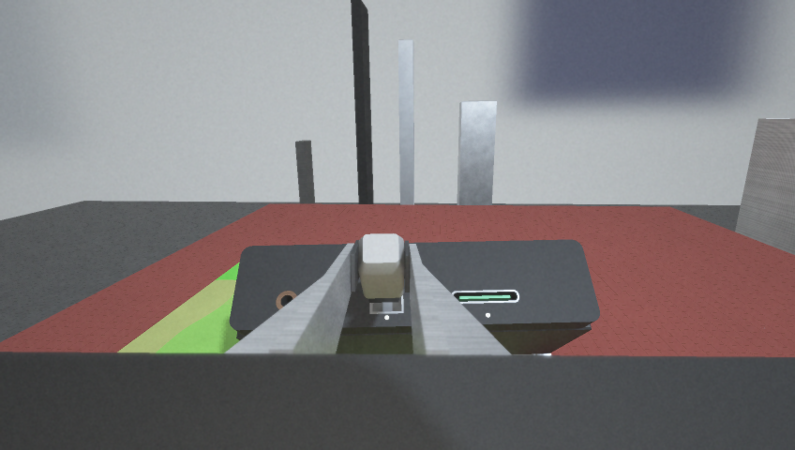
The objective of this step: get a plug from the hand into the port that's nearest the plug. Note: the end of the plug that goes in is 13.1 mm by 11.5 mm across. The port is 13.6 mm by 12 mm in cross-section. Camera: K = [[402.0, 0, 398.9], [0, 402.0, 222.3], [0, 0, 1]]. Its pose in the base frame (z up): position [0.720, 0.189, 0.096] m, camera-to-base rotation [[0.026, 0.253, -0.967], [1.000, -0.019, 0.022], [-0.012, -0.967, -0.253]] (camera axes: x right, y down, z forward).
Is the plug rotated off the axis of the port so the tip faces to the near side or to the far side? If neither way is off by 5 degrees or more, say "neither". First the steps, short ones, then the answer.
Tip at (384, 290)
30 mm back along its center line: (382, 264)
If it were straight, that would be at (382, 264)
The difference has a component of 0.6 px to the near side
At about 2.42 px/mm, that's 0.6 / 2.42 = 0.2 mm
Its rear end leans asin(0.2 / 30) = 0° that way
=> neither
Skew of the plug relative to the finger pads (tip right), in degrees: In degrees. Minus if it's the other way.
0
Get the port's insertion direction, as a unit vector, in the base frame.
[-0.73, 0.00, -0.69]
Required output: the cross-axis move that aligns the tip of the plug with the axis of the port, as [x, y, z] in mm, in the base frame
[1.0, 1.0, -1.1]
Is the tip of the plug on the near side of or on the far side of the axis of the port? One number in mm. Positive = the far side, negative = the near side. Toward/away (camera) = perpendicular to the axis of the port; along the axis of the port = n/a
1.5
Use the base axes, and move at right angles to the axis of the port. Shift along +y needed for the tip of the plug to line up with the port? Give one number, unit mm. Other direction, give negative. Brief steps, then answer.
Move right ≈ 0.9 mm, along [-0.03, 1.00, 0.04]
Move to the far side ≈ -1.5 mm, along [-0.68, -0.05, 0.73]
y: 0.9 × 1.0 + -1.5 × -0.05 = 1.0 mm
=> 1.0
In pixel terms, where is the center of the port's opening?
(386, 298)
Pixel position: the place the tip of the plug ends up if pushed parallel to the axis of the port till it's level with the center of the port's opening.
(384, 295)
